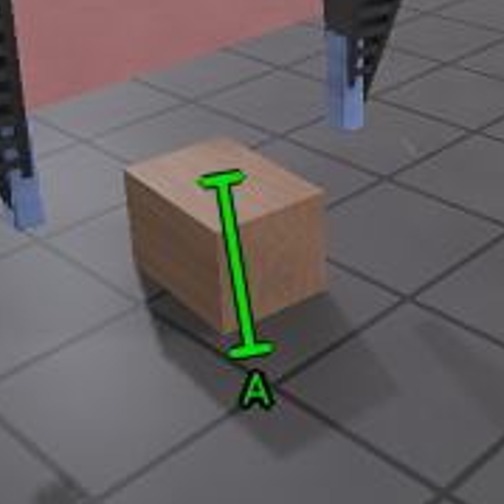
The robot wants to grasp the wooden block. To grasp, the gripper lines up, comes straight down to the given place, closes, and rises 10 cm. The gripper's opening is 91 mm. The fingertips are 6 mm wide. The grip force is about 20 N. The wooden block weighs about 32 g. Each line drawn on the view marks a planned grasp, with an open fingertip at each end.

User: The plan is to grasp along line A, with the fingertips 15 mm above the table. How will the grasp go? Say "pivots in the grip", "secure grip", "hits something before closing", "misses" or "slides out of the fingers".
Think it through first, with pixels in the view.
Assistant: Open fingertips: (221, 179) and (250, 350)
Way in: clear.
The fingers overlap it by 16 mm from their tips.
Width at the pads: 57 mm
Once gripped, the pads press on it about 15° from head-on.
Weight: about 32 g
Center of mass: (224, 228), 3 mm horizontally from the middle of where it's gripped
The pads can hold that.
Answer: secure grip
